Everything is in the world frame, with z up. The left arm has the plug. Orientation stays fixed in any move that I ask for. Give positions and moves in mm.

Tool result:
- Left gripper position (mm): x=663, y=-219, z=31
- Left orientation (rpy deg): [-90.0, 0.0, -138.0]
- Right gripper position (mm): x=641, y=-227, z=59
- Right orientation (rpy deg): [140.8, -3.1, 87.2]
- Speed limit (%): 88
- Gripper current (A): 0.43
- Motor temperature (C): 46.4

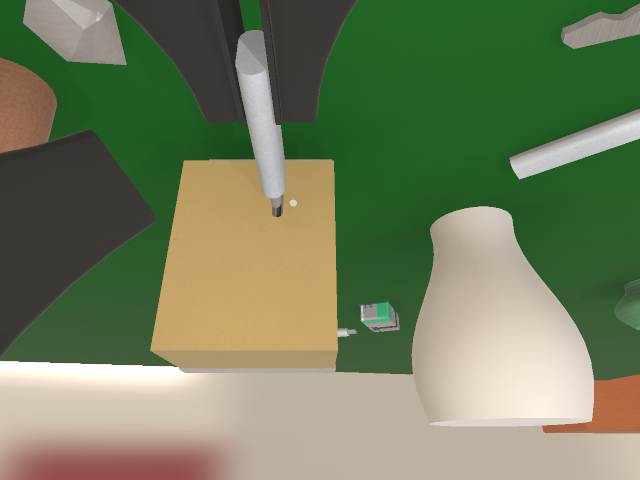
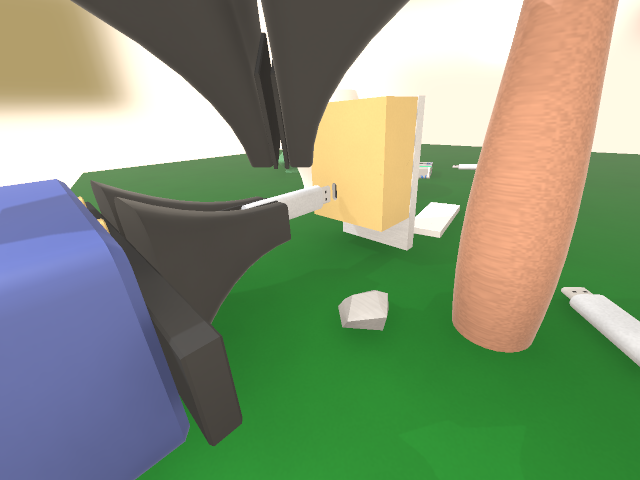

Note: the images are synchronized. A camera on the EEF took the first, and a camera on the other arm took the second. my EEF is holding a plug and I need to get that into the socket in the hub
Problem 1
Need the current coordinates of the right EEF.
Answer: x=641, y=-227, z=59
